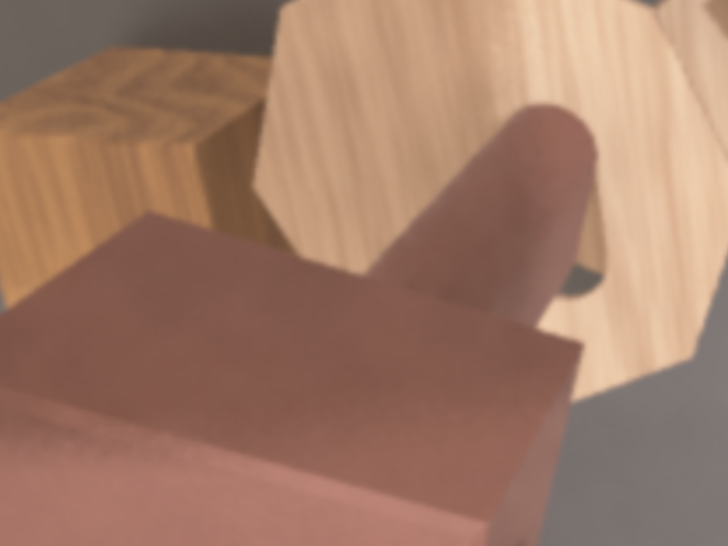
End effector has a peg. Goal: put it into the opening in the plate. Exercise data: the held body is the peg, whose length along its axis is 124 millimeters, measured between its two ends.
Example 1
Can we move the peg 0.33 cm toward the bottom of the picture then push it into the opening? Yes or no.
No. Tilt the peg's back end 5° to the left and 3° toward the bottom of the picture, pivoting on its tip. Turn it 19° anticlockwise, as seen from its back end. Then make that move, and slide it straight in.

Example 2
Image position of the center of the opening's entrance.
[552, 208]

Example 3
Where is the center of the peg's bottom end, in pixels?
[541, 196]

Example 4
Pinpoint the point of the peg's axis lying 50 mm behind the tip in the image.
[446, 322]

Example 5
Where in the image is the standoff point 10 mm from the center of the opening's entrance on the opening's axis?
[532, 232]

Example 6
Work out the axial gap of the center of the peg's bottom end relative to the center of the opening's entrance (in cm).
0.39 cm
